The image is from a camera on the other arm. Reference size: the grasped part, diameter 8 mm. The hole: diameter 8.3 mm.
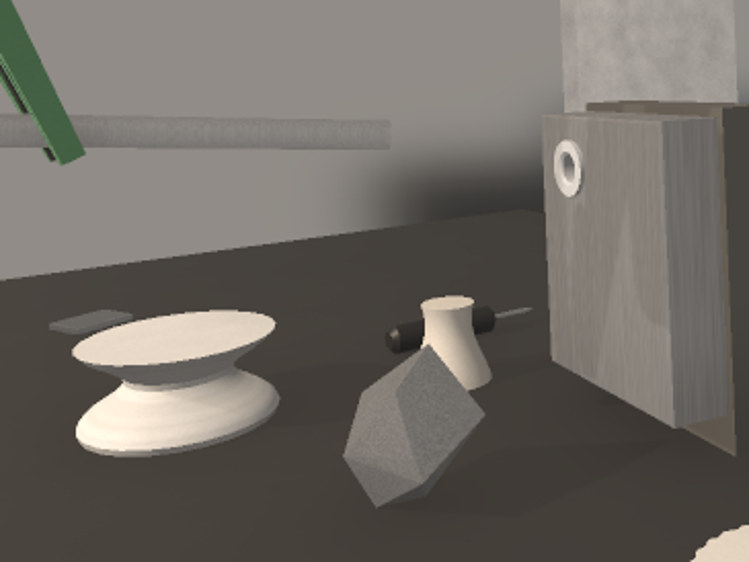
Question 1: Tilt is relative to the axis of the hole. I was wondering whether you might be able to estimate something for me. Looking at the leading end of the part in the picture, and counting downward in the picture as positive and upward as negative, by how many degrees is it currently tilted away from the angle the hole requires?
+5°

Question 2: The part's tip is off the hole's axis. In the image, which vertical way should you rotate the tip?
Up

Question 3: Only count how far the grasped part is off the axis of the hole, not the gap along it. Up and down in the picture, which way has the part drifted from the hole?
Up

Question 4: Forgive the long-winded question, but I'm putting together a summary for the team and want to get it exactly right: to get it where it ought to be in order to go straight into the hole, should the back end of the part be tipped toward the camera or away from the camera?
Toward
